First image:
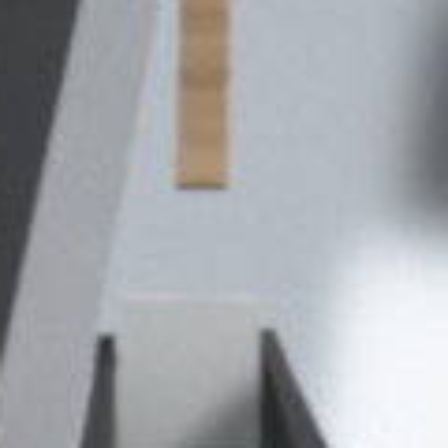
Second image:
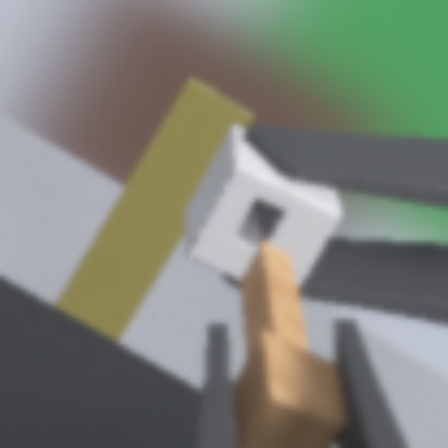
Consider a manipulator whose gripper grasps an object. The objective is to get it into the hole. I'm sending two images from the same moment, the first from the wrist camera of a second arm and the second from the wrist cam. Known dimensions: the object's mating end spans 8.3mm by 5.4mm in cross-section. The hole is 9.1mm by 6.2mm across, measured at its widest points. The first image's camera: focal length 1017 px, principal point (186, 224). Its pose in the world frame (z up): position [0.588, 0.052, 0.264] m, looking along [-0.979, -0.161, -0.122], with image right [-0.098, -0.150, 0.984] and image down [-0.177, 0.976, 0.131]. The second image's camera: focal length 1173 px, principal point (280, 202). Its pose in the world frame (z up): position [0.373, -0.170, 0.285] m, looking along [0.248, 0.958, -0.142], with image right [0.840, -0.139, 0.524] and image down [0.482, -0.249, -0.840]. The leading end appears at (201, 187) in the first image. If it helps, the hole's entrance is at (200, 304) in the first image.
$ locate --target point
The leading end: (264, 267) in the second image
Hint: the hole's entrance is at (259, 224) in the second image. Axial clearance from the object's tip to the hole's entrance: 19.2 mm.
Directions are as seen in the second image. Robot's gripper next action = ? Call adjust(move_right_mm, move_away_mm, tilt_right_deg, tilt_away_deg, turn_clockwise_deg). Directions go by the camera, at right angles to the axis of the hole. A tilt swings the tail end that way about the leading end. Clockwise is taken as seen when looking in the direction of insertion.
adjust(0.0, 0.0, 0, 0, 0)
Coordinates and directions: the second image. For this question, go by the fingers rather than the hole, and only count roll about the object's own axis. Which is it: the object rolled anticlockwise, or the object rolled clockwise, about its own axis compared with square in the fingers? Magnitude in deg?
29.1° clockwise
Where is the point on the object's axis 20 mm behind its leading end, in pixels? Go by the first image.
(203, 70)
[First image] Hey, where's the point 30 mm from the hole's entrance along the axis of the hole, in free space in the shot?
(202, 123)
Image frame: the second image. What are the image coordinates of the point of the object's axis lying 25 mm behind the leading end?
(274, 335)
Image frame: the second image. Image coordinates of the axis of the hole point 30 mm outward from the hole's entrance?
(268, 295)
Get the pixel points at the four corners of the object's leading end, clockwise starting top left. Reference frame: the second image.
(262, 241), (290, 254), (267, 293), (239, 281)
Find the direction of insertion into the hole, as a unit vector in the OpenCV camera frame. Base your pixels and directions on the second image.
[-0.07, -0.36, 0.93]
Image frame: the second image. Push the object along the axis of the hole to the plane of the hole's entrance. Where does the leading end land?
(259, 224)
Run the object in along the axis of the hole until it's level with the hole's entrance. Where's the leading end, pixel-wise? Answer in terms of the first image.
(200, 304)
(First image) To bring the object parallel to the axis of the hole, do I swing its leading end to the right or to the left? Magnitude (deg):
0.4° right
